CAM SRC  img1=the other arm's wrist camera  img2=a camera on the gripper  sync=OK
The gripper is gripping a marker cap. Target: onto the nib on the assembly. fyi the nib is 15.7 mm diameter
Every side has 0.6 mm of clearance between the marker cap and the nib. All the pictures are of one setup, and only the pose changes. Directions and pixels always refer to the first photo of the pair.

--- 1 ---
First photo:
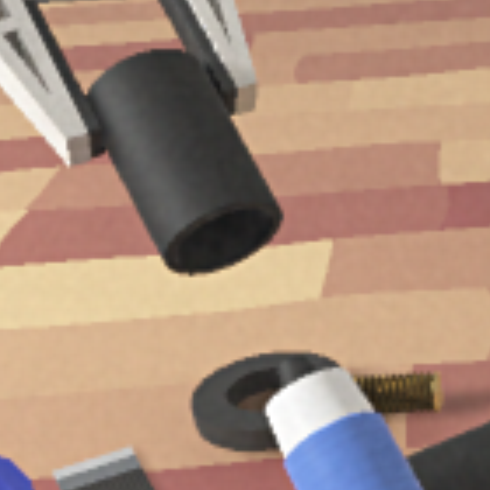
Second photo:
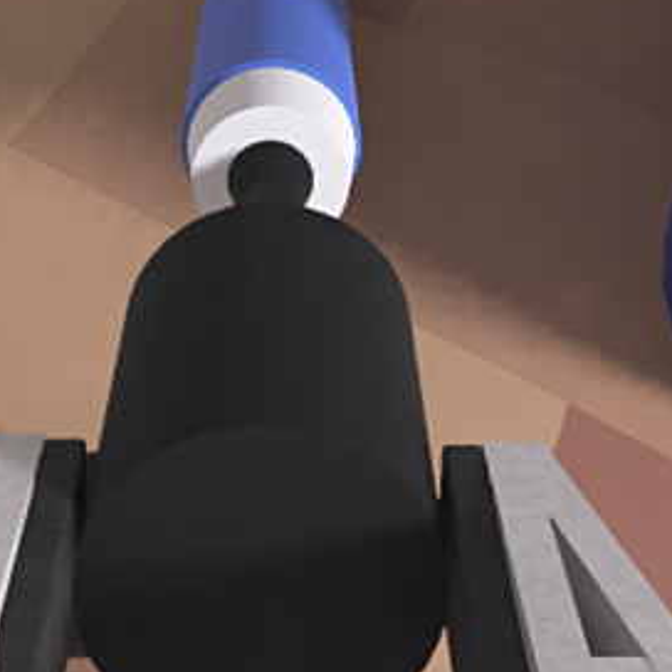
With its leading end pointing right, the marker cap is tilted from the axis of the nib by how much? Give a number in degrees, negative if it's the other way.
0
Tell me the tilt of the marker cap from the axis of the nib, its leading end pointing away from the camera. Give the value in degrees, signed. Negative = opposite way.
0
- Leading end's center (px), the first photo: (225, 239)
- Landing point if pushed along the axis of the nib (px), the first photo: (291, 362)
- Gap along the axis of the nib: 25 mm

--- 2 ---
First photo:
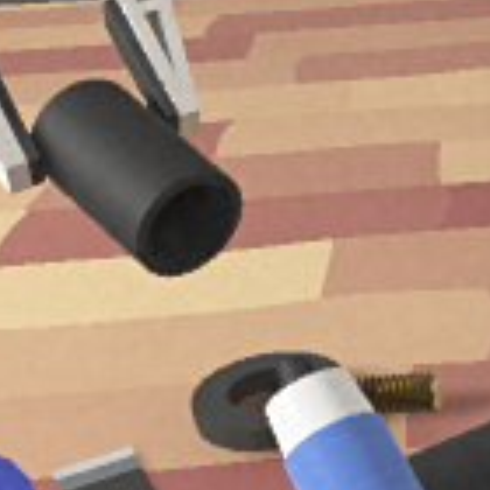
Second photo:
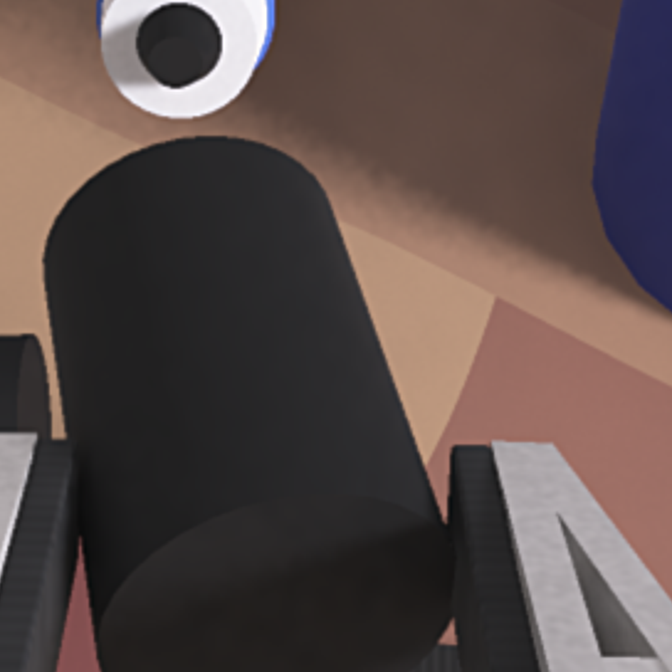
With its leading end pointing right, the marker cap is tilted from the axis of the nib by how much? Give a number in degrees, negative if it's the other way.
16
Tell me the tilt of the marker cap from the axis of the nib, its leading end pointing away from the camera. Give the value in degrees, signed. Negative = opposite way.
-14
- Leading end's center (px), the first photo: (191, 226)
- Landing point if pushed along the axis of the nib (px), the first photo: (273, 379)
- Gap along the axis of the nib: 31 mm

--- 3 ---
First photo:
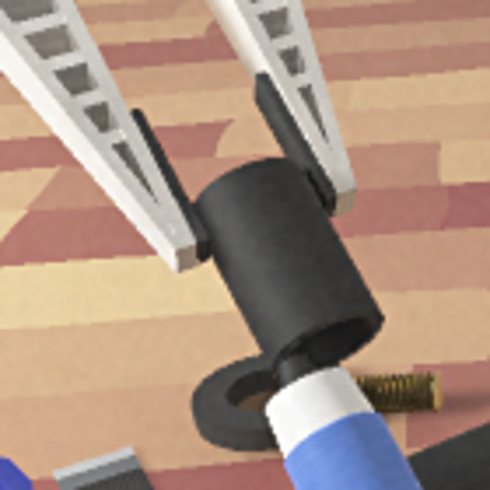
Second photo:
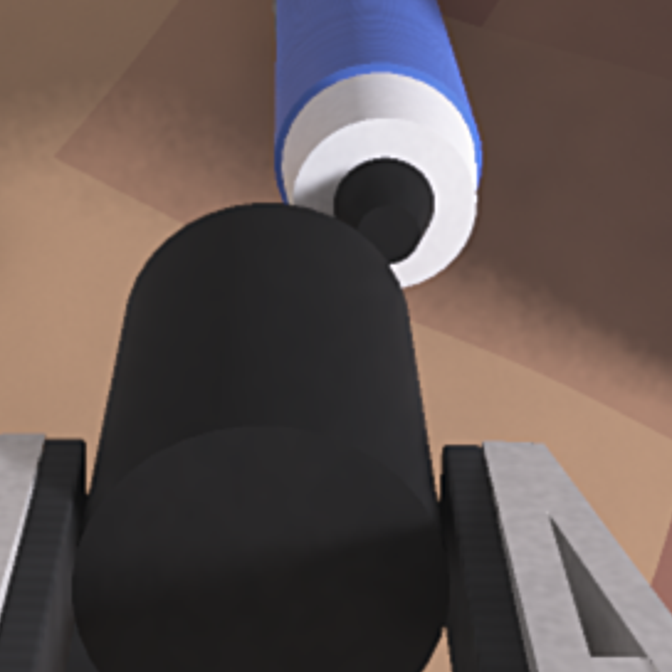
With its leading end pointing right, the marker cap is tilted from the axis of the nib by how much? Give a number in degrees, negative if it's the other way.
0
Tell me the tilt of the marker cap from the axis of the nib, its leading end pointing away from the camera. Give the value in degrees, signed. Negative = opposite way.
0
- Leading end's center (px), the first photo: (329, 345)
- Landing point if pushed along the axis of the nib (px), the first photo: (337, 359)
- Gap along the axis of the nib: 3 mm

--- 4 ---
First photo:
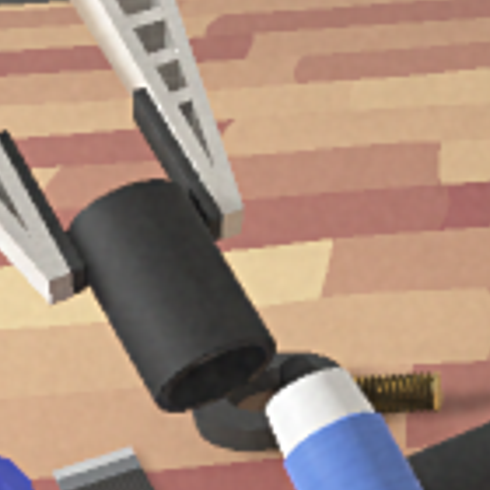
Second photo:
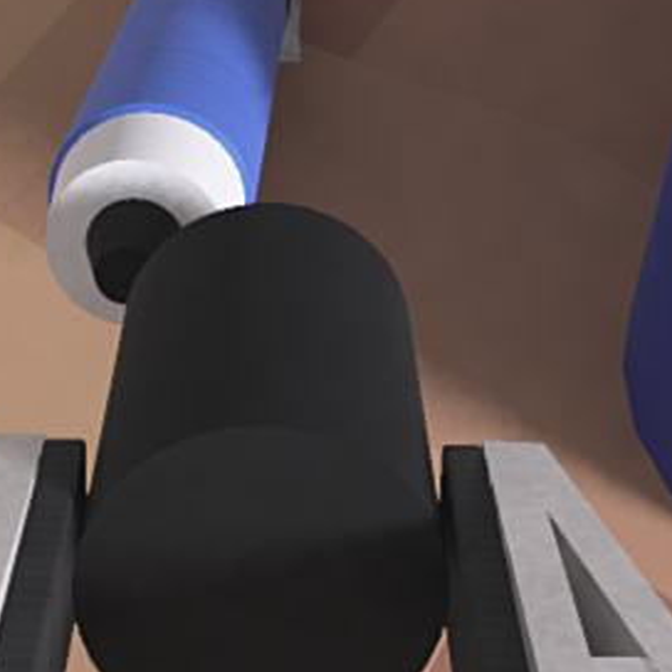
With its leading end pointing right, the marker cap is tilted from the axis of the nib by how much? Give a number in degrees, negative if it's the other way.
3
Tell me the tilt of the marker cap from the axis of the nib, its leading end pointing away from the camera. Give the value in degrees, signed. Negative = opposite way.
1
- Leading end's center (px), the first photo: (218, 376)
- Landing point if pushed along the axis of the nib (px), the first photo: (227, 393)
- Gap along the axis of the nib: 3 mm
